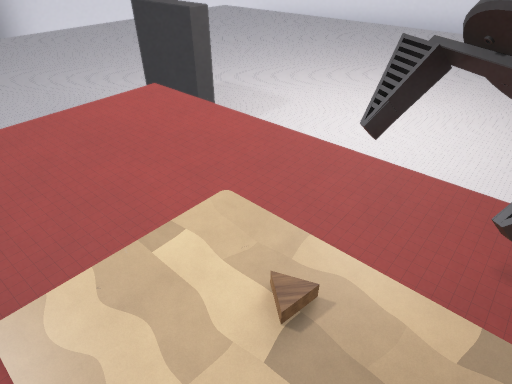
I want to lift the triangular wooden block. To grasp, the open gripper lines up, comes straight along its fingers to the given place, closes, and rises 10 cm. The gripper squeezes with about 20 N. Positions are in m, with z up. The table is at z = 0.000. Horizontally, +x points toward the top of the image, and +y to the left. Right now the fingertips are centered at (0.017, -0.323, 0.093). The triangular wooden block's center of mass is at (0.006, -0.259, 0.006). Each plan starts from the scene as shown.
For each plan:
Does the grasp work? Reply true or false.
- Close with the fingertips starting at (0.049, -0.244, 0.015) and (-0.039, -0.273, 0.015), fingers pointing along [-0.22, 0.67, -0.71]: false
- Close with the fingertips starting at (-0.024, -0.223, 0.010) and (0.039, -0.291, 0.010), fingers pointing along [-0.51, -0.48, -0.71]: false
